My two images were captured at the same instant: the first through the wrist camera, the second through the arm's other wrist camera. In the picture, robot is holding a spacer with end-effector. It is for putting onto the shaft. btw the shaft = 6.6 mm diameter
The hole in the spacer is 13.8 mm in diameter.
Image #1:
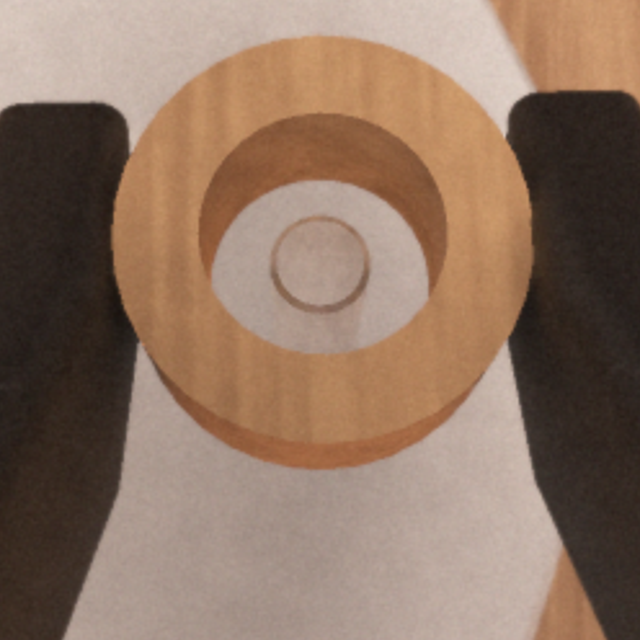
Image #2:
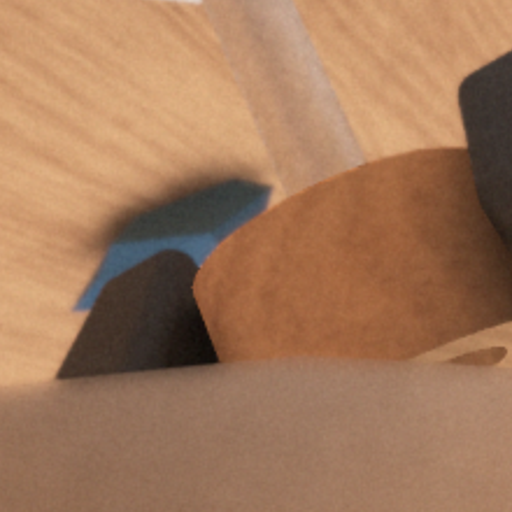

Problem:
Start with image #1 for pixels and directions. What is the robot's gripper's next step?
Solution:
It's lined up and straight, so guide it straight on.
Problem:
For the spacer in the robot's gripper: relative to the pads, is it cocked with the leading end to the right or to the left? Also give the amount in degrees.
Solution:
Left, 1 degree
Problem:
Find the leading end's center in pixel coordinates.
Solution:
(319, 284)
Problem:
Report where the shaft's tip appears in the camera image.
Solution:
(320, 262)
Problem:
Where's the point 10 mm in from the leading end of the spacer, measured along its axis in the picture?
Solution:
(322, 243)
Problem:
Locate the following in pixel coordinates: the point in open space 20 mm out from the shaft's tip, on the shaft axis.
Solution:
(325, 168)
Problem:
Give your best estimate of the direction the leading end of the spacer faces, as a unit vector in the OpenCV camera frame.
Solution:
[0.00, 0.31, 0.95]
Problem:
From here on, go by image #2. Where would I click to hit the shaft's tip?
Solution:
(342, 213)
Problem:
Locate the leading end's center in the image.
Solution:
(343, 228)
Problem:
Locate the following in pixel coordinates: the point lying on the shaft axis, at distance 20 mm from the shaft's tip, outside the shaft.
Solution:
(456, 470)
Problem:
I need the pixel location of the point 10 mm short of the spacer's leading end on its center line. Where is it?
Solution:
(399, 354)
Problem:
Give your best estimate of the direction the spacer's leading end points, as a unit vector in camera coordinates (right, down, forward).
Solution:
[-0.40, -0.84, 0.38]
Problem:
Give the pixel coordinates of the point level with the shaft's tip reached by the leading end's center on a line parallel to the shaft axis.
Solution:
(335, 209)
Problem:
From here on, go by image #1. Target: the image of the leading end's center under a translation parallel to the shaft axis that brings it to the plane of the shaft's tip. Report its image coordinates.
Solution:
(319, 289)
